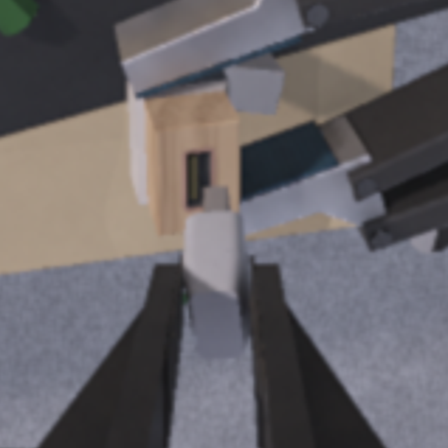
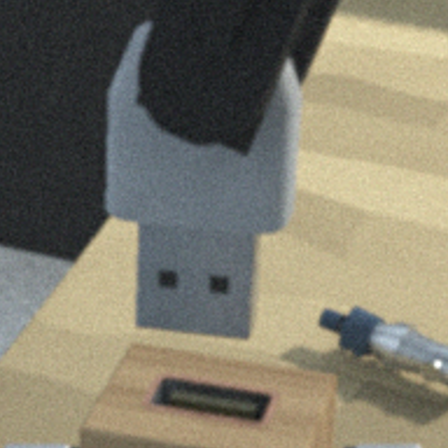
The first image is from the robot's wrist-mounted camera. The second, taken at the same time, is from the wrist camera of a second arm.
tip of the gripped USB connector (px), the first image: (219, 212)
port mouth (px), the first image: (199, 179)
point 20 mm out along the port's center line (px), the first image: (223, 240)
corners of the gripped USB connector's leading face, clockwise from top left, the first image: (203, 186), (227, 184), (234, 238), (210, 240)
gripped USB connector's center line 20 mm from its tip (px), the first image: (218, 282)
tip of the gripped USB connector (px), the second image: (195, 327)
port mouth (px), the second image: (211, 399)
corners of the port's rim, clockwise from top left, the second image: (163, 376), (273, 394), (261, 423), (148, 404)
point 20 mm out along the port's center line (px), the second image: (207, 240)
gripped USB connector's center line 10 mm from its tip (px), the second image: (200, 234)
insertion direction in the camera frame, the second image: [0.02, 0.82, 0.58]
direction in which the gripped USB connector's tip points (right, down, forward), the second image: [-0.05, 0.93, 0.36]
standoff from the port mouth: 10.3 mm
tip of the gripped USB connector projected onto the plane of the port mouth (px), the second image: (198, 406)
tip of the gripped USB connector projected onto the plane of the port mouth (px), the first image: (206, 183)
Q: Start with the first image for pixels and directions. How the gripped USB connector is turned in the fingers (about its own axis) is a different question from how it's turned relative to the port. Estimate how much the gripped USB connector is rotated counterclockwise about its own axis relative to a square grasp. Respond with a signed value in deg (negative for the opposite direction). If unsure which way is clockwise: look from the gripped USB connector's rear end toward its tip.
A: 6
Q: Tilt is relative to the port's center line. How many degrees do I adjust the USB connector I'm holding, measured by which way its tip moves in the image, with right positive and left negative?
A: -14°
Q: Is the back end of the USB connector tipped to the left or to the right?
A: left
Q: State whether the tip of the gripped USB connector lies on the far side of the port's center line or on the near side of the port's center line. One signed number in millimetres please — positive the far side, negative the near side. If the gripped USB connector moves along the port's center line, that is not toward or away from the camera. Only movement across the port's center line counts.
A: 1.5
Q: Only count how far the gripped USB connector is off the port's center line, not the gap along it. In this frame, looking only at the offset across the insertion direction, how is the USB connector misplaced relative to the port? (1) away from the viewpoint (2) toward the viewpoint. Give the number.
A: 1
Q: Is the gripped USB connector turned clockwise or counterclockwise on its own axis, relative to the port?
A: counterclockwise
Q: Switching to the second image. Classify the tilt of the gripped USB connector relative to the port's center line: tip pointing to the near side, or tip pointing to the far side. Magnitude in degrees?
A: 14° to the near side
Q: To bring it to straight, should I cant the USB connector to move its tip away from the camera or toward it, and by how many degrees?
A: Tip away from the camera, 14°
